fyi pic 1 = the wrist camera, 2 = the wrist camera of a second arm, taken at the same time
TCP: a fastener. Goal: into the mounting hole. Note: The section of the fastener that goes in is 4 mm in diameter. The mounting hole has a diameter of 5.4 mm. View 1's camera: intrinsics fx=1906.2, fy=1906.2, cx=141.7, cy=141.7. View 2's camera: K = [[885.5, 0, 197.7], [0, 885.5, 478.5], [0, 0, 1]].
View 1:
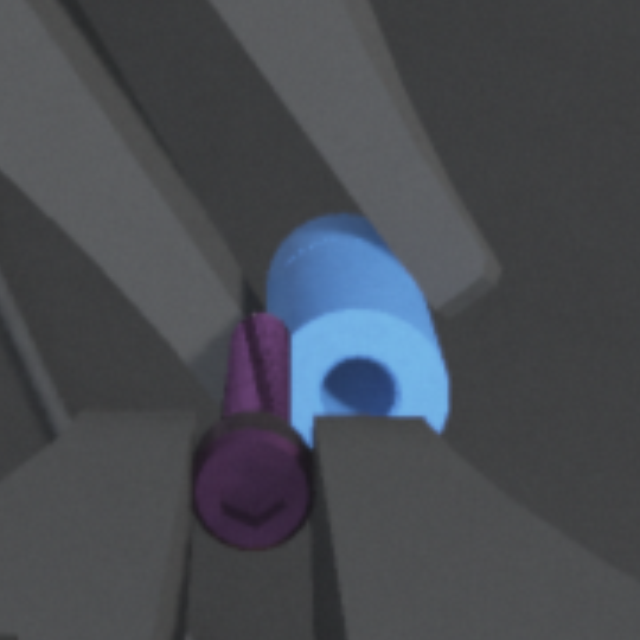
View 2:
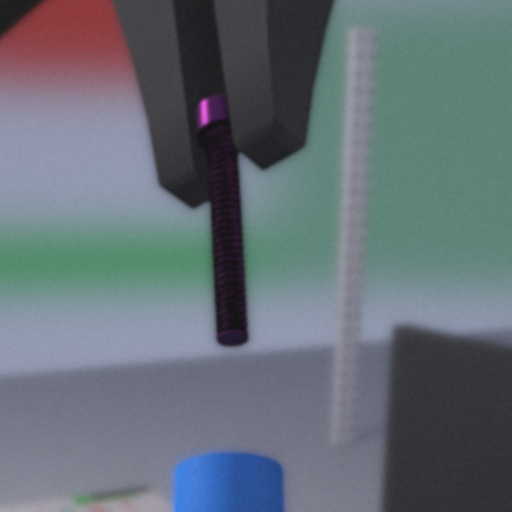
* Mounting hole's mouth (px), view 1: [357, 395]
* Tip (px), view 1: [261, 341]
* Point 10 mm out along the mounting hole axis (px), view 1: [365, 446]
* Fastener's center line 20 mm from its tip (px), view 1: [255, 431]
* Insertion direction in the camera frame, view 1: [0.06, -0.20, 0.98]
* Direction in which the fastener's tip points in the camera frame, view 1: [0.08, -0.14, 0.99]
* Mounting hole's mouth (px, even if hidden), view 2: [228, 472]
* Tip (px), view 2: [232, 341]
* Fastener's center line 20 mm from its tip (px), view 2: [224, 185]
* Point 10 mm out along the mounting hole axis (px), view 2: [227, 394]
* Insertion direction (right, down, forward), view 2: [0.00, 0.94, -0.35]
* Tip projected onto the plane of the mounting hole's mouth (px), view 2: [234, 437]
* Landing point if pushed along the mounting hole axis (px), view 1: [261, 291]

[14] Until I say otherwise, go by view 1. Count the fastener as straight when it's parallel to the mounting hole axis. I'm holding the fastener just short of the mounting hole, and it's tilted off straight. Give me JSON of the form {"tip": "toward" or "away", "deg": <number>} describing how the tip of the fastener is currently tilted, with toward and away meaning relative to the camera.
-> {"tip": "away", "deg": 4}

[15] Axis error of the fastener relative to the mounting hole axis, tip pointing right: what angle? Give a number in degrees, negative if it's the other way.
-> 0

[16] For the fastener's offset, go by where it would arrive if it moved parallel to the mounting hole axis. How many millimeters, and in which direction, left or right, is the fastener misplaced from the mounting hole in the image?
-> 6.2 mm, left

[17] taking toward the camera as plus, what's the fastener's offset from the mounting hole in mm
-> +8.1 mm

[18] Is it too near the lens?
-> Yes

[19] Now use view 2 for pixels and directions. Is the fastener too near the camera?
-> Yes
